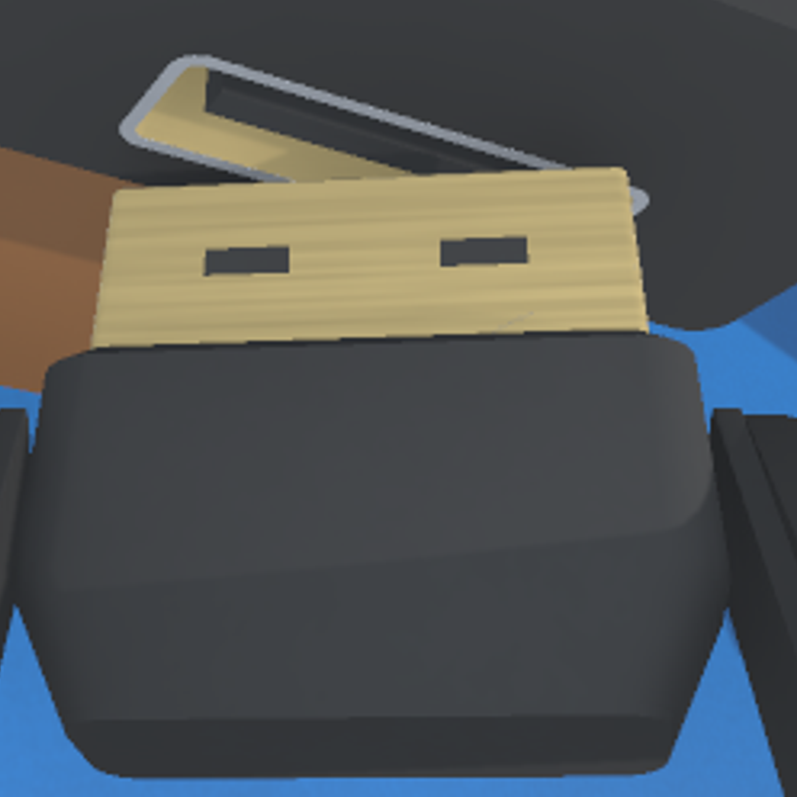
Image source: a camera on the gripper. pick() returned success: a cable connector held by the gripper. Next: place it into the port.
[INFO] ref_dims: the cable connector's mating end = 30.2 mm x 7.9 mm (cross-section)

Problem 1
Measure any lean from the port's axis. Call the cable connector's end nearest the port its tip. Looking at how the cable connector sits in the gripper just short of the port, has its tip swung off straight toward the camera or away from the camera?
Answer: Its tip has swung 2° away from the camera.

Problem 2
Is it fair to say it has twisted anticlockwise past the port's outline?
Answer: Yes

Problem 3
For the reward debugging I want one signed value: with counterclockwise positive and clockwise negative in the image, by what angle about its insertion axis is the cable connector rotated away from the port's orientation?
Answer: 35°

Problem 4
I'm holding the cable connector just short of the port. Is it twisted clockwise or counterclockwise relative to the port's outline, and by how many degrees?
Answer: Counterclockwise, 35 degrees.

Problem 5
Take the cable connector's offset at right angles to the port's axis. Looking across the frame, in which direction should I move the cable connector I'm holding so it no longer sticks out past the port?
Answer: To the right.

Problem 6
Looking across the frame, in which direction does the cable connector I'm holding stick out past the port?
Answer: To the left.

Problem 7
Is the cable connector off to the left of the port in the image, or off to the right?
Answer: It's off to the left.

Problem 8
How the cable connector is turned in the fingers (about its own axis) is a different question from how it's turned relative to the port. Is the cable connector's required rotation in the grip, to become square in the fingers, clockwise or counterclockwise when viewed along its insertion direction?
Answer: Clockwise

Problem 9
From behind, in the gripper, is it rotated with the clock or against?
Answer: against

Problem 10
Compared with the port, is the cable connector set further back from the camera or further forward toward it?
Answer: Further back
